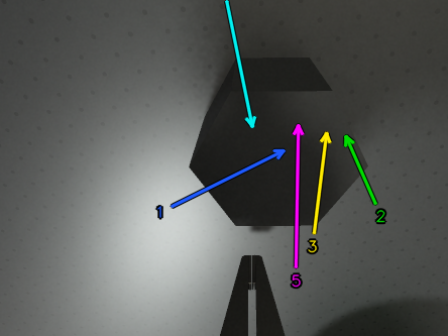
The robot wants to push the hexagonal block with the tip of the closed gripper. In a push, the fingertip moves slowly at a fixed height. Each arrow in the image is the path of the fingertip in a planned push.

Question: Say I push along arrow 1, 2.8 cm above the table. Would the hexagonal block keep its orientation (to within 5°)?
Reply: Yes.
